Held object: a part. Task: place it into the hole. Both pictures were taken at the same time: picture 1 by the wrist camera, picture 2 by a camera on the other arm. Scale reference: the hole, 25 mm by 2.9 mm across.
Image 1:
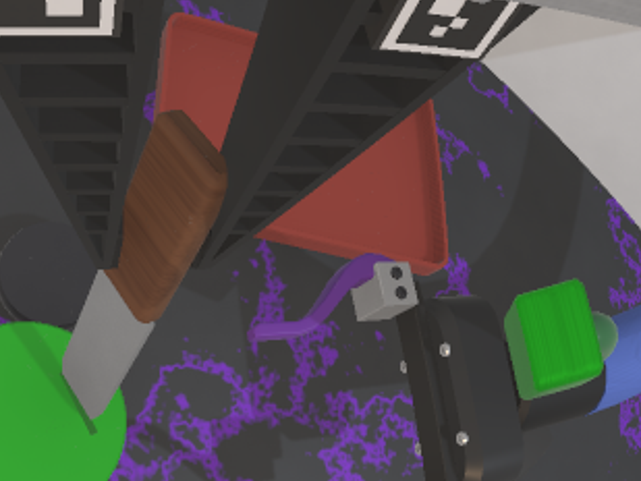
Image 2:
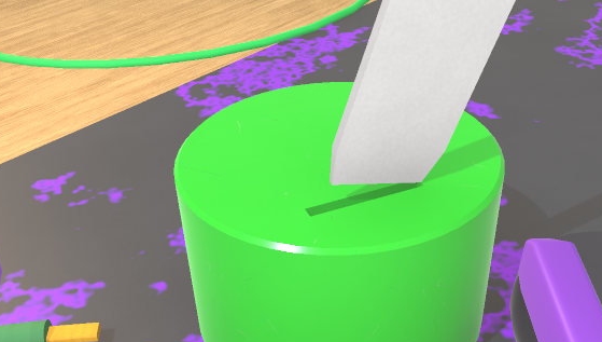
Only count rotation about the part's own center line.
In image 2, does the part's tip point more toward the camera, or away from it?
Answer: Away

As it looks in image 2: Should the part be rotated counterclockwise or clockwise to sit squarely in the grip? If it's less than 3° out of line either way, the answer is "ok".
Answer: Clockwise

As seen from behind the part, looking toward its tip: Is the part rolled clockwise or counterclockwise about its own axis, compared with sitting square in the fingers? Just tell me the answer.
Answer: Counterclockwise

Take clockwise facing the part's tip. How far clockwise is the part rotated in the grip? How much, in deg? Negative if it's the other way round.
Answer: 30.0
